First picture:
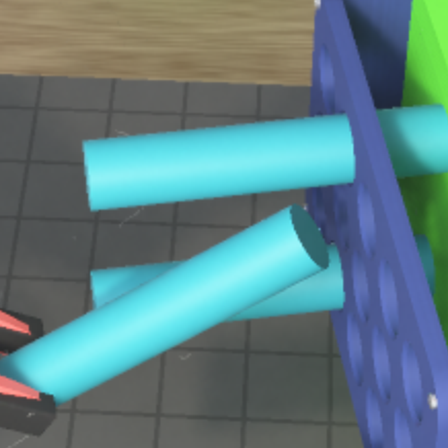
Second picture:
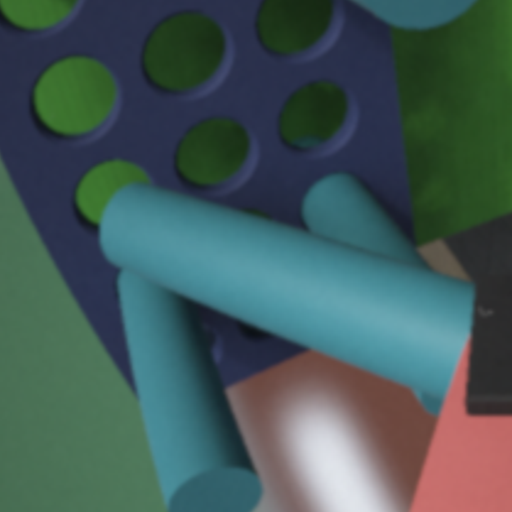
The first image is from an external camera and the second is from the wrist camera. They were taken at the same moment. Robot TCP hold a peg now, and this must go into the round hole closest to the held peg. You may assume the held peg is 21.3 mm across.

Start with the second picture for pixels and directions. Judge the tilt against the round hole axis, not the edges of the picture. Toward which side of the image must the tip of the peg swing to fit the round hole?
Right
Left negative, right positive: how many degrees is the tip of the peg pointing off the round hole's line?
-34°
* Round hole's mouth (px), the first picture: (366, 220)
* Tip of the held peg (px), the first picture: (309, 236)
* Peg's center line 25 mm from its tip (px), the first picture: (239, 272)
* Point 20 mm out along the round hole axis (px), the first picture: (299, 228)
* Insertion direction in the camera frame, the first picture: [0.99, -0.10, 0.08]
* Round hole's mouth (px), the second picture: (114, 200)
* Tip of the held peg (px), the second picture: (134, 225)
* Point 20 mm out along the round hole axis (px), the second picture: (119, 238)
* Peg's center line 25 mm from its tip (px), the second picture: (200, 249)
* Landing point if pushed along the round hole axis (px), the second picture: (129, 194)
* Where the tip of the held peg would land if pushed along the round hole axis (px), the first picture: (365, 230)
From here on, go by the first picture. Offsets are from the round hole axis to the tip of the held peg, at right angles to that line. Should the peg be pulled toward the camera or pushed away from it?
pulled
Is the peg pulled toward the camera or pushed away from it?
pushed
